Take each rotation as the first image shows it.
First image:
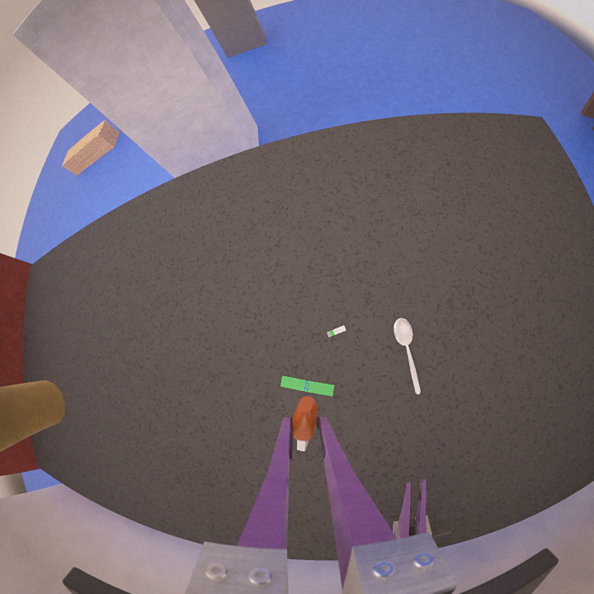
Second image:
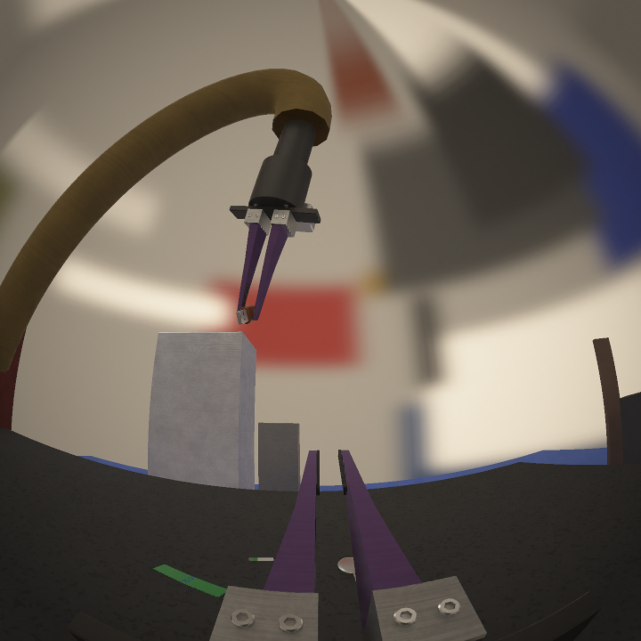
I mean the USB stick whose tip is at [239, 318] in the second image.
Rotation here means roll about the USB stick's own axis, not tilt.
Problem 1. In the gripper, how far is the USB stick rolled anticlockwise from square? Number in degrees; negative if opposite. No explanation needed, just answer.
-17
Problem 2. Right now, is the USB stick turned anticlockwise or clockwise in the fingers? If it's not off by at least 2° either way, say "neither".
clockwise
